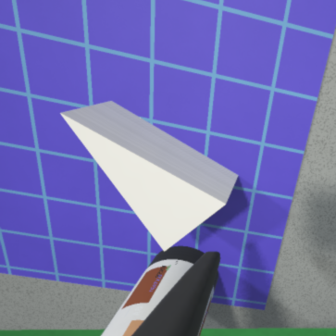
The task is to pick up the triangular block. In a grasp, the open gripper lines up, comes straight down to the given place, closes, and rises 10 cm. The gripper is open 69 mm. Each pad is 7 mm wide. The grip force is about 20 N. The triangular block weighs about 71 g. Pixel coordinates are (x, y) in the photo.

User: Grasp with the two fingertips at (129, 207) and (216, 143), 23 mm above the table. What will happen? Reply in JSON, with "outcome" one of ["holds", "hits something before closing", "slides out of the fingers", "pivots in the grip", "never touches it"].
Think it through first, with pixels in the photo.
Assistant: Way in: clear.
The fingers overlap it by 16 mm from their tips.
Width at the pads: 33 mm
Once gripped, the pads press on it about 15° from head-on.
Weight: about 71 g
Center of mass: (169, 179), 2 mm horizontally from the middle of where it's gripped
The pads can hold that.
Answer: {"outcome": "holds"}
